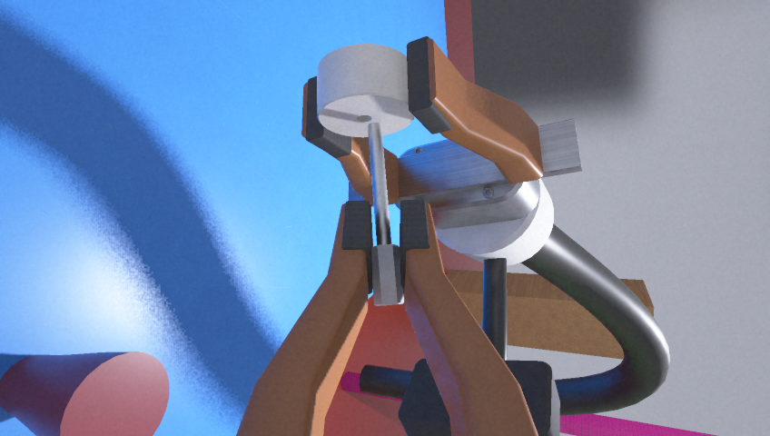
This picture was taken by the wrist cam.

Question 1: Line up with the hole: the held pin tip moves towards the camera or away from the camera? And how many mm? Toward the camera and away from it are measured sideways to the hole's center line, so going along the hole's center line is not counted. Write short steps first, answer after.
Tip at [374, 125], hole at [364, 118]
Gap along the axis ≈ 1.1 mm
Pushed straight in, it lands at [374, 122]
Its miss has a component of 4.1 px away from the camera
Scale that way ≈ 1.36 px/mm
Offset = 4.1 / 1.36 = 3.0 mm
Answer: 3.0 mm towards
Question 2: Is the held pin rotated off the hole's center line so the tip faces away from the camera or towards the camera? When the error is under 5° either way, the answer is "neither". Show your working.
If it were straight, the held pin would be seen about 66° from end-on
It's seen about 67° from end-on
Its rear end leans 67 - 66 = 1° away from the camera, so its tip points towards the camera
Answer: neither
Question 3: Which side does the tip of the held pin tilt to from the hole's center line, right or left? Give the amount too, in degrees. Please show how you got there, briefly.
Tip at [374, 125]
50 mm back along its center line: [387, 280]
If it were straight, that would be at [380, 280]
The difference has a component of 6.9 px right
At about 3.31 px/mm, that's 6.9 / 3.31 = 2.1 mm
Its rear end leans asin(2.1 / 50) = 2° that way, so its tip points left
Answer: 2° left
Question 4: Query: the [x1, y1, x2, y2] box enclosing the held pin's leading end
[367, 122, 381, 128]
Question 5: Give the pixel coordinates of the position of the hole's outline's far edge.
[364, 121]
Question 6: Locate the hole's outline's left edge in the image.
[356, 118]
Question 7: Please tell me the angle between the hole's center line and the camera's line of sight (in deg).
65
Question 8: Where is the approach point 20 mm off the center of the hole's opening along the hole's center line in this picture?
[366, 178]
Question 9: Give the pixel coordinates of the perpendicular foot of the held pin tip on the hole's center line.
[364, 121]
